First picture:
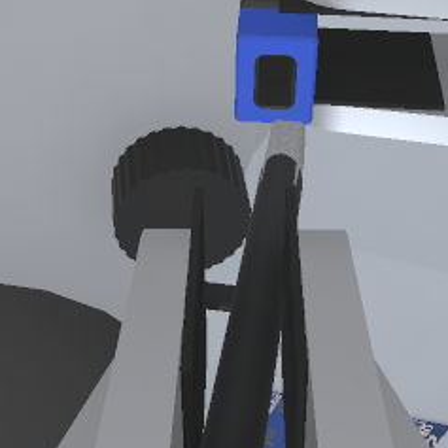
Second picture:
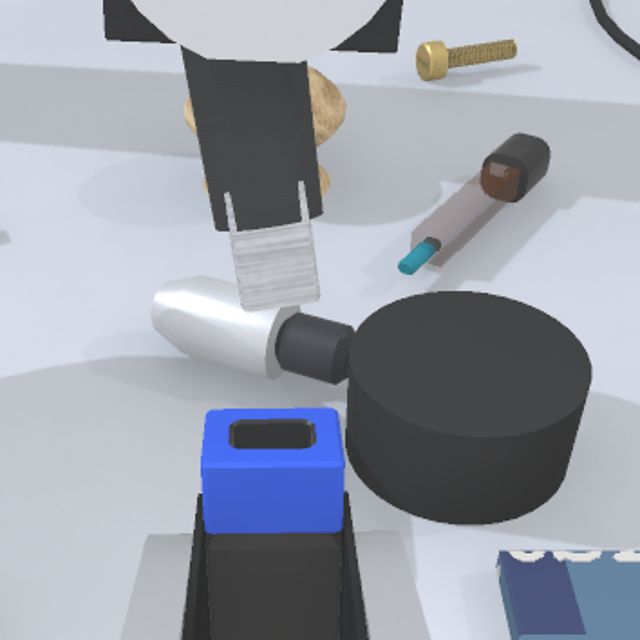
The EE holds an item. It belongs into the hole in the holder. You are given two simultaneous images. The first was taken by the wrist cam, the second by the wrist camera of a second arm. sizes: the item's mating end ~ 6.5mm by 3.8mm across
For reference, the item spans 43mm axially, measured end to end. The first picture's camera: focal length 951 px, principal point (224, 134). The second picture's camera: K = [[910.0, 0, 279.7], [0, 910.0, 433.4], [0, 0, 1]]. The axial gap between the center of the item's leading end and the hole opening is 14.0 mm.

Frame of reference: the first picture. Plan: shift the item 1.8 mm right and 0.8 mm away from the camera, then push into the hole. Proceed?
No. That move goes the wrong way. Tilt the item's rear end 6 degrees right and 8 degrees towards the camera, pivoting on its tip. Shift the item 1.8 mm left and 0.8 mm away from the camera. Then slide it straight in.
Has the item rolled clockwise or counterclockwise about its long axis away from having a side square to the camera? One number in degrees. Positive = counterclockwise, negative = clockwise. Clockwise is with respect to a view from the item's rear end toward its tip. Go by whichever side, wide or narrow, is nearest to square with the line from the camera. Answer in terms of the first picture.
7
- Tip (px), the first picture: (288, 141)
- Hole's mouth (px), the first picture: (275, 82)
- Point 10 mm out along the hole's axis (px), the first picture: (273, 127)
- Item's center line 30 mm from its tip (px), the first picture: (247, 364)
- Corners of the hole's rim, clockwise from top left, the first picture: (257, 56), (295, 57), (292, 108), (255, 106)
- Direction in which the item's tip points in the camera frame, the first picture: [0.17, -0.67, 0.73]
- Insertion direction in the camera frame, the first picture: [0.06, -0.57, 0.82]
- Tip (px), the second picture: (281, 300)
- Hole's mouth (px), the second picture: (272, 433)
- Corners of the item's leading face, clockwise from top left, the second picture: (242, 299), (318, 288), (321, 301), (241, 313)
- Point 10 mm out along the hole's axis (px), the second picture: (271, 335)
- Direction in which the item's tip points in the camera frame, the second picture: [0.14, 0.89, 0.43]
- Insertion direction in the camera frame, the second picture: [0.01, 0.85, 0.53]
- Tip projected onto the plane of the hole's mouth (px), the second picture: (281, 443)
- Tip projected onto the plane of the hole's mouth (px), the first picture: (289, 77)
